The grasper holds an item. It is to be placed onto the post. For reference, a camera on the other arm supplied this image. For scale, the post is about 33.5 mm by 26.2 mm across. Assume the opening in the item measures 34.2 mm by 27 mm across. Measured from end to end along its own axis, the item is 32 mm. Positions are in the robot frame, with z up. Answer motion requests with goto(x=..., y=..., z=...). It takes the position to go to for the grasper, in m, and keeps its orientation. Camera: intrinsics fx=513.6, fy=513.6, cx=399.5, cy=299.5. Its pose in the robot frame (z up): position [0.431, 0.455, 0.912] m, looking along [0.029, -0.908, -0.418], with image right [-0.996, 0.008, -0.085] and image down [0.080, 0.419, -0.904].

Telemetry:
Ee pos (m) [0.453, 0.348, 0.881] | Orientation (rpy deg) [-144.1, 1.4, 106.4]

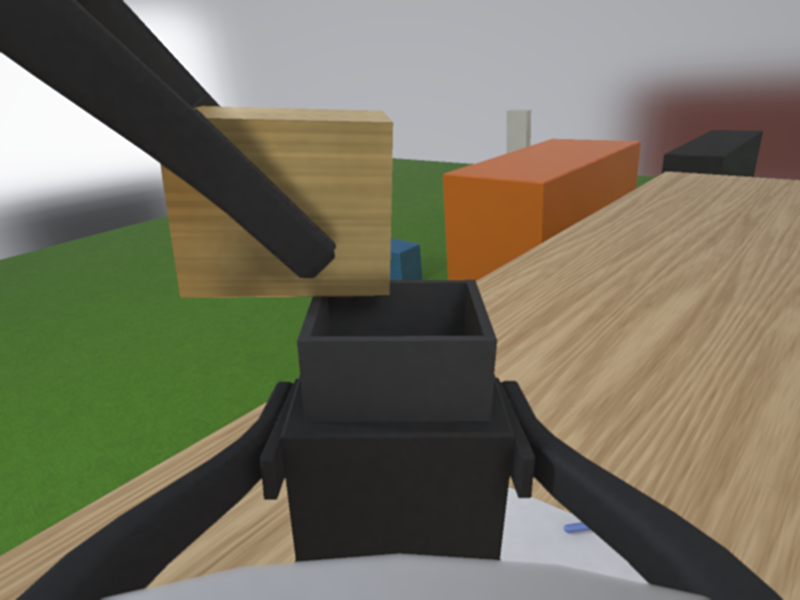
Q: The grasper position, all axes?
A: [0.453, 0.348, 0.881]

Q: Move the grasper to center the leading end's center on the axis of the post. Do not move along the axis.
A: goto(x=0.431, y=0.365, z=0.879)
